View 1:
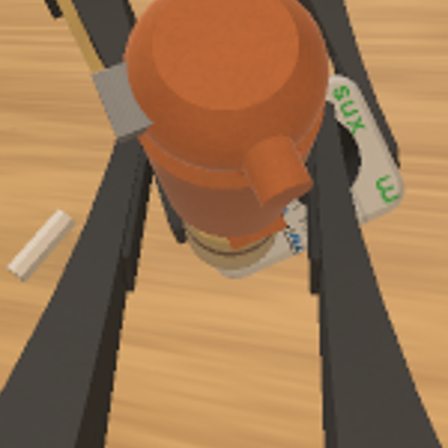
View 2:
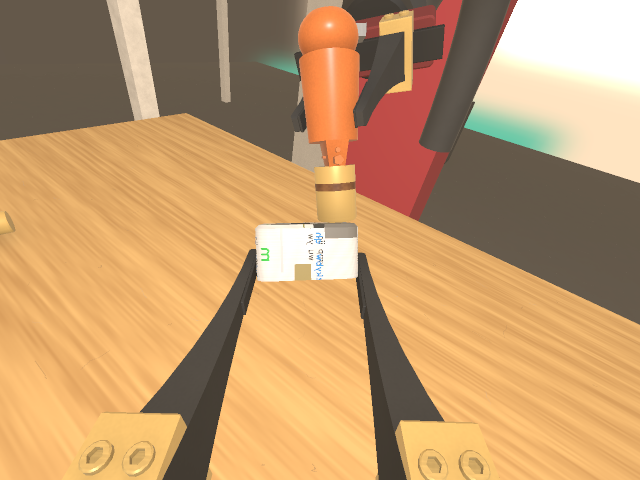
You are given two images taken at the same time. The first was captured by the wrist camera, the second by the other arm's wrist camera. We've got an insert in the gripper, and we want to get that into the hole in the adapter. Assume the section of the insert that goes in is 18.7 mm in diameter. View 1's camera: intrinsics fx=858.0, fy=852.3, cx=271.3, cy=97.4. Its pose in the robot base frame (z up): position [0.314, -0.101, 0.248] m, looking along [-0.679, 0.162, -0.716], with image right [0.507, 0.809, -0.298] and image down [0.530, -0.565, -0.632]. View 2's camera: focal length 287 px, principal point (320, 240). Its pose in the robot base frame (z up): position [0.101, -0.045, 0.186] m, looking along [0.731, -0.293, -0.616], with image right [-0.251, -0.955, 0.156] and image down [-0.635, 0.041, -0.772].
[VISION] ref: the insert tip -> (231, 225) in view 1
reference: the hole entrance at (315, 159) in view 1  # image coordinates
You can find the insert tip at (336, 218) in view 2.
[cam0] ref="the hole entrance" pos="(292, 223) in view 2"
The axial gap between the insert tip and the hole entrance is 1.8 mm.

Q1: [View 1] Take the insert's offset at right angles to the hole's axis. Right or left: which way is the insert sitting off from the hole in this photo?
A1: left

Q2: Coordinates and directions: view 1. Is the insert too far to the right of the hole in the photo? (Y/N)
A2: N

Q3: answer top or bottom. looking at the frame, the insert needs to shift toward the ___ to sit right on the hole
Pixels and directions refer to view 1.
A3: top

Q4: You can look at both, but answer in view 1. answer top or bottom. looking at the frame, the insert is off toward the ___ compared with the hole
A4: bottom

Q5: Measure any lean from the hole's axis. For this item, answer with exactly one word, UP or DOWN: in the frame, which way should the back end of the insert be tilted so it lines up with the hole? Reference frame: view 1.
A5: DOWN

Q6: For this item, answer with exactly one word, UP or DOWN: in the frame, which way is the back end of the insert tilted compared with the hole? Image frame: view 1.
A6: UP
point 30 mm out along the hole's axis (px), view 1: (332, 134)
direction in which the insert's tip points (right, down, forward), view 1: [-0.03, 0.39, 0.92]
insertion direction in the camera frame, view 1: [-0.05, 0.21, 0.98]
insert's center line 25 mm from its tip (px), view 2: (334, 165)
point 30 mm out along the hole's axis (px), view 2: (290, 156)
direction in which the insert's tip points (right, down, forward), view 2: [0.06, 0.96, 0.26]
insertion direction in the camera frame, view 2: [0.02, 1.00, 0.09]
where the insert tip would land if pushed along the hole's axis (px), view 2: (337, 222)
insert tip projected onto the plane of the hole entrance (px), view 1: (231, 225)

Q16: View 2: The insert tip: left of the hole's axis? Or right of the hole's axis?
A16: right

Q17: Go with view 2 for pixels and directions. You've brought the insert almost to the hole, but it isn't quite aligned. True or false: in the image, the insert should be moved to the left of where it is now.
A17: True
